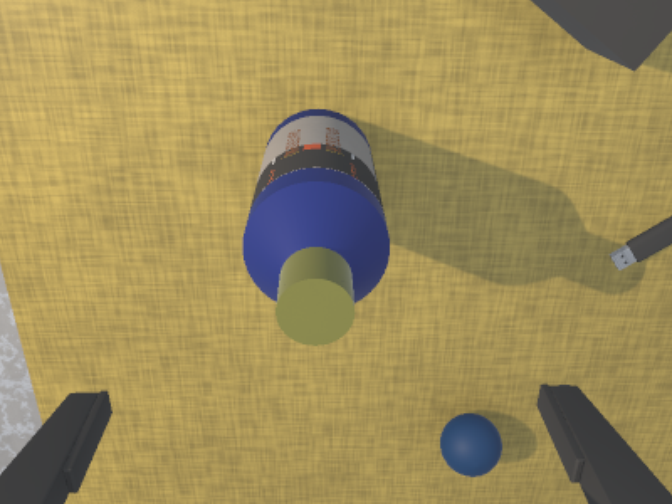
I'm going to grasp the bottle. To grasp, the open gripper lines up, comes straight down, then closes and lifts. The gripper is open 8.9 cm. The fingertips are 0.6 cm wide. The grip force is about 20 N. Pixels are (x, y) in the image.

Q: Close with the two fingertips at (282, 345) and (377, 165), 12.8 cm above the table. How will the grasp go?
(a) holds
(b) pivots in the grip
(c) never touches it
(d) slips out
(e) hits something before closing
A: a
